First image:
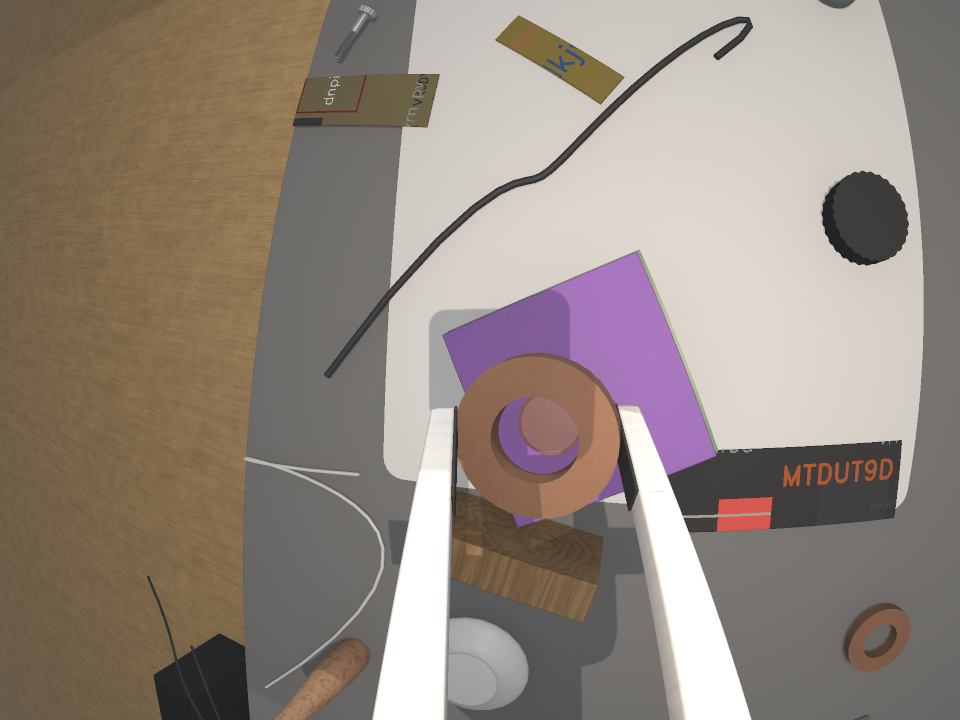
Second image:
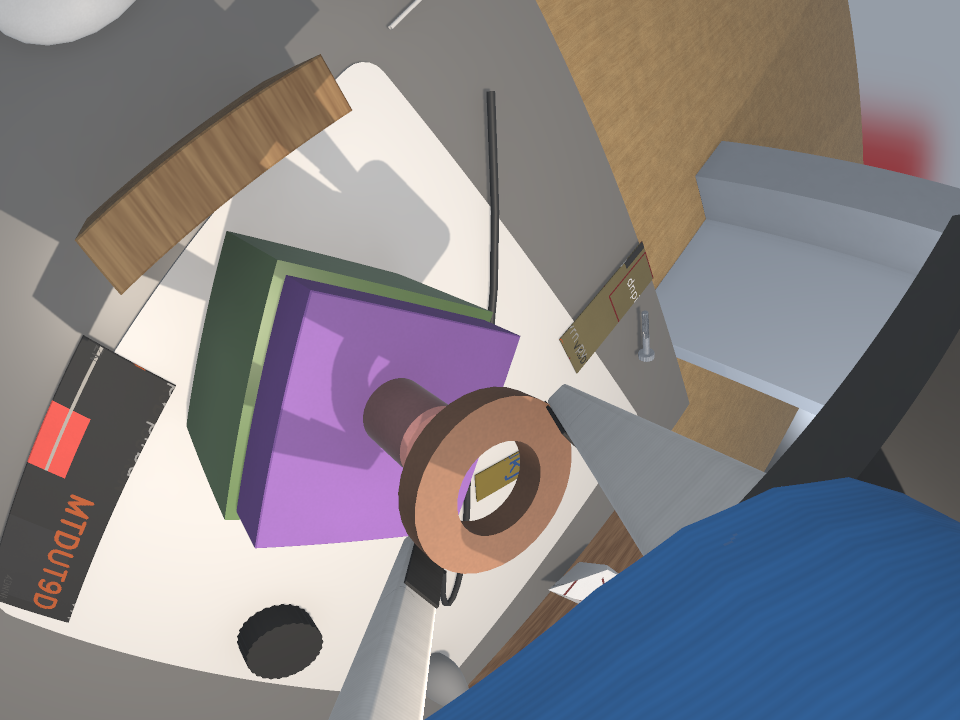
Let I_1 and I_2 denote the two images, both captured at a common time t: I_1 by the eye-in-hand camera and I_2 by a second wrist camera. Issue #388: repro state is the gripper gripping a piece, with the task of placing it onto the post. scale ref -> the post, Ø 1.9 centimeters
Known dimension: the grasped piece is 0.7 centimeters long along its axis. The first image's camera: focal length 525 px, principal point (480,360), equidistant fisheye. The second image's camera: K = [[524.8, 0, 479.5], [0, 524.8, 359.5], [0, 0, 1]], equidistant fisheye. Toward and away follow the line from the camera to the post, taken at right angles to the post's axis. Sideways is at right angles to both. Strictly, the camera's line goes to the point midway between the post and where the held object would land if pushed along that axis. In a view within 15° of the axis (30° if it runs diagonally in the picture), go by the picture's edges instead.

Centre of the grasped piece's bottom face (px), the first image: (540,433)
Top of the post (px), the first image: (550,423)
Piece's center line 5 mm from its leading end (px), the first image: (535,438)
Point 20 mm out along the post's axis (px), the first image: (540,434)
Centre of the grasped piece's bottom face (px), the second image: (481,476)
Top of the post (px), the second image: (436,444)
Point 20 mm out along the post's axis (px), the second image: (490,486)
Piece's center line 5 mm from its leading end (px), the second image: (495,485)
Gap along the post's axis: 1.68 cm
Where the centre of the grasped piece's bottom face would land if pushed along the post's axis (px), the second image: (436,442)
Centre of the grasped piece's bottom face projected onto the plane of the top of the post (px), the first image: (548,423)
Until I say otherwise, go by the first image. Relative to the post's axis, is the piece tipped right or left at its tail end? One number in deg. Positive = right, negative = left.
-3
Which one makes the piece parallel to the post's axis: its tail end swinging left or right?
Right
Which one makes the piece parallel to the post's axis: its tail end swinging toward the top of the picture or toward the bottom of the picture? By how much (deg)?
7 degrees up
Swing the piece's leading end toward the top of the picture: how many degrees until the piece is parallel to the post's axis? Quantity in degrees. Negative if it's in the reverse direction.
-7
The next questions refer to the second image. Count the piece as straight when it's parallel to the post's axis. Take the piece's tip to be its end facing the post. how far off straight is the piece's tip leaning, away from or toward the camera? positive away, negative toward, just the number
+7°
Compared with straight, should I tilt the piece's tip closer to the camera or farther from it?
Closer to the camera.
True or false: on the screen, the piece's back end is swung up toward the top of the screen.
True
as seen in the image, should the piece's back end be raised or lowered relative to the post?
it should be lowered.
